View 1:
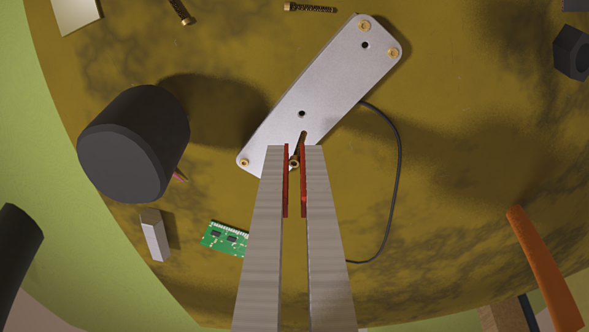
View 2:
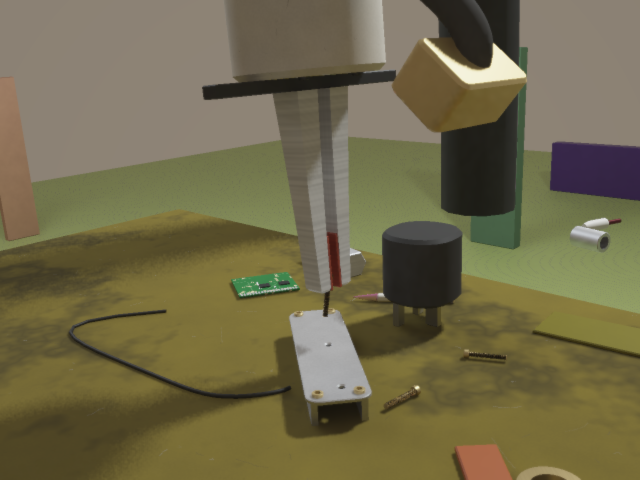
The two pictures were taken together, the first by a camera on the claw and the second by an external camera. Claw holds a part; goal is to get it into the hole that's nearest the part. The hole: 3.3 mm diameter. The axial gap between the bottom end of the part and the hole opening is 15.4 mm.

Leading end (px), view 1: [304, 132]
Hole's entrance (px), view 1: [302, 114]
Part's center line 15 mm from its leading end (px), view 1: [297, 153]
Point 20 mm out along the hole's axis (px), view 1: [303, 136]
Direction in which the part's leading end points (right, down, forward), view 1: [0.21, -0.63, 0.74]
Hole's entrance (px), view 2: [328, 344]
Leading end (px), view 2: [325, 316]
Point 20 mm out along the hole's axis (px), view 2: [326, 308]
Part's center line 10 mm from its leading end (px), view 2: [326, 297]
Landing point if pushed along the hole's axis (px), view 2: [326, 344]
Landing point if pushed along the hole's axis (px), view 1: [303, 116]

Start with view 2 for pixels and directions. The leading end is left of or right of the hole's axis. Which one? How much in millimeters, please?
1.1 mm left

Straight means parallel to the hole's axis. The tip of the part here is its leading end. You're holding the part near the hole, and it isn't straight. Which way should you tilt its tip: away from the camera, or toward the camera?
away

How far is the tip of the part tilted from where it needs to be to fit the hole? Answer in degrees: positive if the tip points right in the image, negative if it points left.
-8°

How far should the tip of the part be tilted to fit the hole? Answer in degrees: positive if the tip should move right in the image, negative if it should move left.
+8°

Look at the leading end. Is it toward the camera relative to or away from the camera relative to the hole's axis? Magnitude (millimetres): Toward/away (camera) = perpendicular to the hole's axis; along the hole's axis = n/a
0.3 mm away

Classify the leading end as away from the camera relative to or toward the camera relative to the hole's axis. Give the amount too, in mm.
0.3 mm away
